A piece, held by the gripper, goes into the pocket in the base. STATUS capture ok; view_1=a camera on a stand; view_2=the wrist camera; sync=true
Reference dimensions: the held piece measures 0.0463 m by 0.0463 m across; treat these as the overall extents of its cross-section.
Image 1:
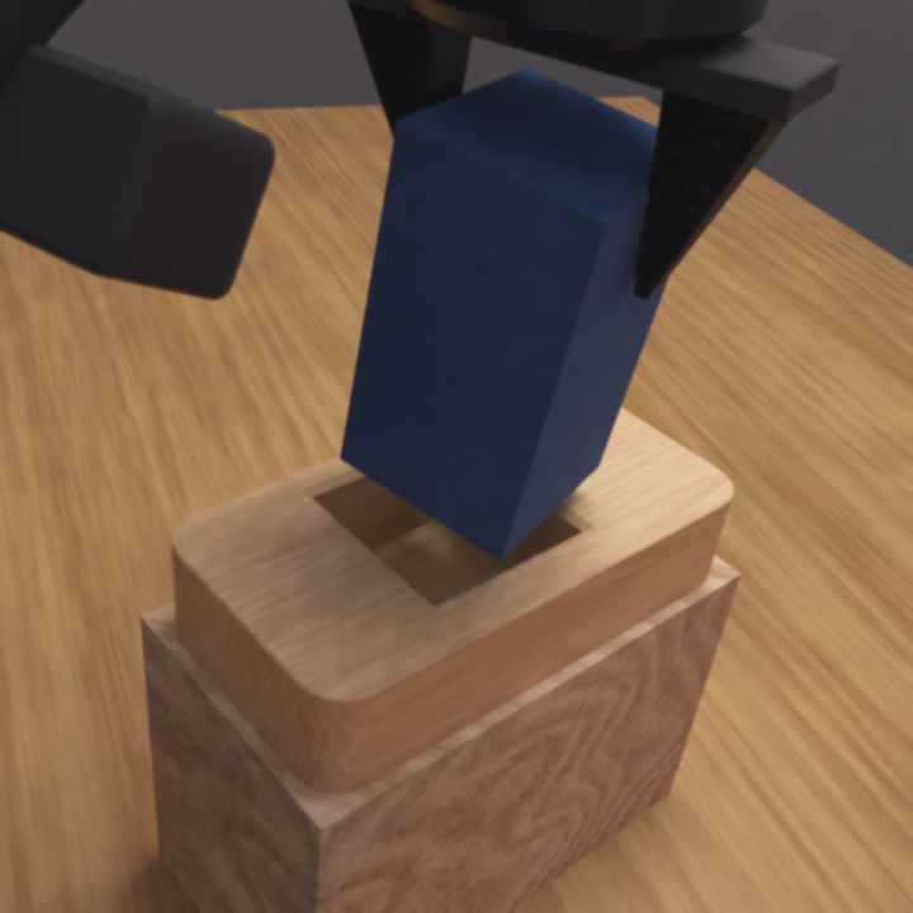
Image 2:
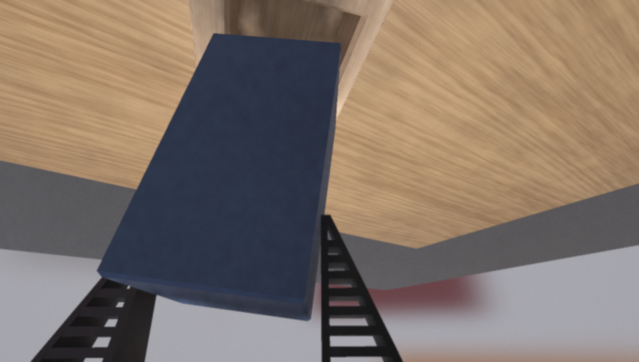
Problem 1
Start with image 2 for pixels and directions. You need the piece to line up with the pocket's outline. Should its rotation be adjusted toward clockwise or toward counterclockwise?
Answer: It should be adjusted toward clockwise.
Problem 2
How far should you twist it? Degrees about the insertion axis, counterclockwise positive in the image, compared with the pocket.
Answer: -15
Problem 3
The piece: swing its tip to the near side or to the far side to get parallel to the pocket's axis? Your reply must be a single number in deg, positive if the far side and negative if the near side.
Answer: 0
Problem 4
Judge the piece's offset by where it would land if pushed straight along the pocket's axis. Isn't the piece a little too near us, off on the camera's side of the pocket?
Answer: No
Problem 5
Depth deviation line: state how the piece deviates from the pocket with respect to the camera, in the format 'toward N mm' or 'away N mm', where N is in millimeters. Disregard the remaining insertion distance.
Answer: away 6.7 mm
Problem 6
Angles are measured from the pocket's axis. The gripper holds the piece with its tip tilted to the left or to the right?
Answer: The tip is tilted to the right.
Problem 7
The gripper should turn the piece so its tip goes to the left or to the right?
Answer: So the tip goes to the left.
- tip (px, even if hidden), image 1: (472, 465)
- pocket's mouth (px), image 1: (447, 508)
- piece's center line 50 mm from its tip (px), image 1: (519, 293)
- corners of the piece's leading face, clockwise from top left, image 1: (344, 462), (450, 386), (593, 469), (498, 560)
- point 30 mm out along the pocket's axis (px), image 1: (460, 405)
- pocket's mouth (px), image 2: (287, 57)
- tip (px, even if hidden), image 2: (284, 86)
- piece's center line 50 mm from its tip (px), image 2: (256, 189)
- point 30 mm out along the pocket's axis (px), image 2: (283, 111)
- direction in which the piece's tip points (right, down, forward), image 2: [0.13, -0.86, 0.49]
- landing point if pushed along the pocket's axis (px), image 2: (285, 69)
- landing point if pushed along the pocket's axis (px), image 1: (468, 499)
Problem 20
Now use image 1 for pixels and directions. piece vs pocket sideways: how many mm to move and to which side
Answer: 4.7 mm, left
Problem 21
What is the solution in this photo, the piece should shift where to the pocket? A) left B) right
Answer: A
